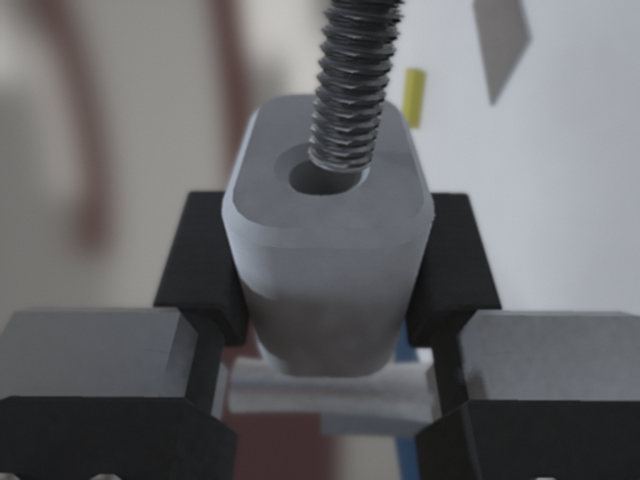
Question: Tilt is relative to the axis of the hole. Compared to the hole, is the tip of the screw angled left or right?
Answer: Left.
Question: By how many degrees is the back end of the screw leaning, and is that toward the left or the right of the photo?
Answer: 7.1°, toward the right.
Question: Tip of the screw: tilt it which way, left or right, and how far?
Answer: 7.1° to the right
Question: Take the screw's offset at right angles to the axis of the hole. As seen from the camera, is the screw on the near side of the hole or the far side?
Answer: far
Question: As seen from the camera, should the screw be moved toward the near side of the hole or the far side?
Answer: near
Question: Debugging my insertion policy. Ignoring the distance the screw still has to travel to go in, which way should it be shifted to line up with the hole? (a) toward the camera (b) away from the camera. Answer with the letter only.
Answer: a
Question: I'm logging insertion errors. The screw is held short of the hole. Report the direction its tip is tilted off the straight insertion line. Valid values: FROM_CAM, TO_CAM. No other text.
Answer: TO_CAM
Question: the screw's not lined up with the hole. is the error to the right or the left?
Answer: to the right
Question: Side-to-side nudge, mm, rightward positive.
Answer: -2.2 mm
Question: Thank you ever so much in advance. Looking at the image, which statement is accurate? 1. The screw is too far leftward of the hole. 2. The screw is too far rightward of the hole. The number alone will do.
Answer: 2
